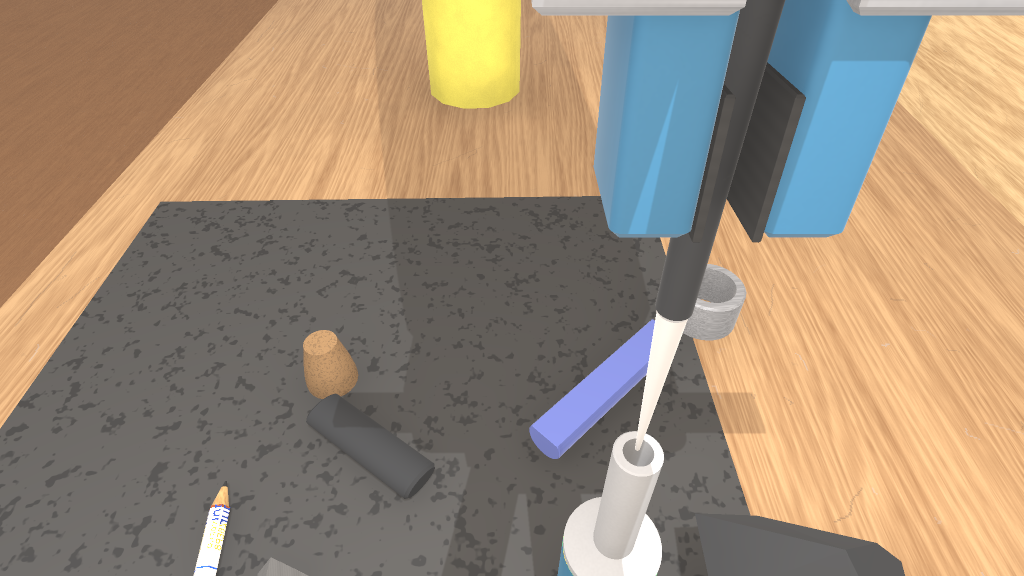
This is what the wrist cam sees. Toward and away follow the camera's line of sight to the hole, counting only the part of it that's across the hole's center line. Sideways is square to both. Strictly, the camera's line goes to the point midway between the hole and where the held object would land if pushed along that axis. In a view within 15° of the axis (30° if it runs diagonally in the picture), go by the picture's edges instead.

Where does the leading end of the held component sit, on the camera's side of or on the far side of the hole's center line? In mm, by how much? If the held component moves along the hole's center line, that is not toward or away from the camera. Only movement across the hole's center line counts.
1 mm to the far side
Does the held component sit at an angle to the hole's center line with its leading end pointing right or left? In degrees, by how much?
0.6° right
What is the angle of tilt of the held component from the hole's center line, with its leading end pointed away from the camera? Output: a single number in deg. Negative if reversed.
0.4
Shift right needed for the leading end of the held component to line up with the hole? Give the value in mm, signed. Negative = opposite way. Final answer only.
0
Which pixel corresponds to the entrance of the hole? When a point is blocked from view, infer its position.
(638, 452)
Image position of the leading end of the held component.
(637, 448)
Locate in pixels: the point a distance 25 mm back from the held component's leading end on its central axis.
(653, 385)
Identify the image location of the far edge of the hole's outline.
(642, 439)
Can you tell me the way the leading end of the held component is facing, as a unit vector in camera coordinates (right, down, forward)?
[0.01, 0.72, 0.69]
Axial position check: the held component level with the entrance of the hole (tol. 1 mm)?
Yes
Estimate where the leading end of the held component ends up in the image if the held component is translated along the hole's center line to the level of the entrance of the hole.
(637, 448)
